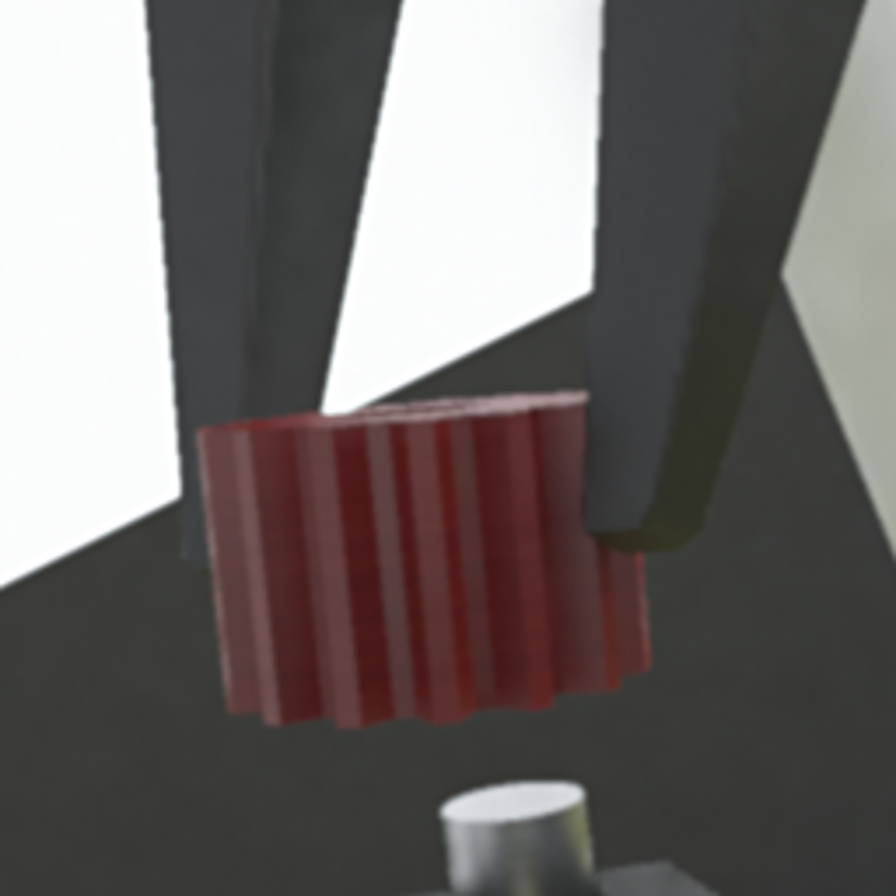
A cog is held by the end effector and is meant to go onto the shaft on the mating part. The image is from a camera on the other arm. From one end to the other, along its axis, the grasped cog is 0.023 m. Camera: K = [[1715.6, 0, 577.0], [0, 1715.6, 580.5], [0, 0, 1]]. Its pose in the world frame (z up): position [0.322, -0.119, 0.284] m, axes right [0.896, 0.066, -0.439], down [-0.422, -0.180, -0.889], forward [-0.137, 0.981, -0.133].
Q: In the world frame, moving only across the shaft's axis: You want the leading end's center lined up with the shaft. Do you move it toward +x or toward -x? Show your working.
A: Move to the right ≈ 4.9 mm, along [0.93, 0.16, -0.33]
Move away from the viewer ≈ -0.3 mm, along [-0.17, 0.99, 0.00]
x: 4.9 × 0.93 + -0.3 × -0.17 = 4.6 mm
=> +x

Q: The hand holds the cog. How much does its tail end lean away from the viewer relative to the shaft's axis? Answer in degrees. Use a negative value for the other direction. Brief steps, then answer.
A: If it were straight, the cog would be seen about 81° from end-on
It's seen about 79° from end-on
Its tail end leans 81 - 79 = 2° toward the viewer, so its leading end points away from the viewer
=> -2

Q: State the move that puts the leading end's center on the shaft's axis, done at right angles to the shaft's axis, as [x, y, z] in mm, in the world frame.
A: [4.6, 0.5, -1.6]

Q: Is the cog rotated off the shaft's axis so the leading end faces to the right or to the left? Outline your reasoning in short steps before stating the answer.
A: Leading end at (439, 677)
20 mm back along its center line: (418, 447)
If it were straight, that would be at (409, 447)
The difference has a component of 8.5 px to the right
At about 11.8 px/mm, that's 8.5 / 11.8 = 0.7 mm
Its tail end leans asin(0.7 / 20) = 2° that way, so its leading end points to the left
=> left

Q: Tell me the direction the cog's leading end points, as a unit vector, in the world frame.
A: [-0.36, -0.03, -0.93]

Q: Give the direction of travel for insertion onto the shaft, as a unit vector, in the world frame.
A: [-0.32, -0.06, -0.94]

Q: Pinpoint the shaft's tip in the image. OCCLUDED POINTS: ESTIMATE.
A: (513, 801)

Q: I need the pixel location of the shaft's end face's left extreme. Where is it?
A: (442, 811)

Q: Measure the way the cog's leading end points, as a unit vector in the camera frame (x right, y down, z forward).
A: [0.08, 0.99, 0.14]

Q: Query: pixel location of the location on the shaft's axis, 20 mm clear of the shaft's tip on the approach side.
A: (484, 575)

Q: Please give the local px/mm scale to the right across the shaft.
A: 11.5

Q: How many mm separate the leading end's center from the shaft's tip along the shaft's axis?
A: 11.7 mm

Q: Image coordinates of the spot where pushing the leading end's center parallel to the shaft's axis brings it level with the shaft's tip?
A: (456, 808)

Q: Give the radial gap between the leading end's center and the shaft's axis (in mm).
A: 4.9 mm
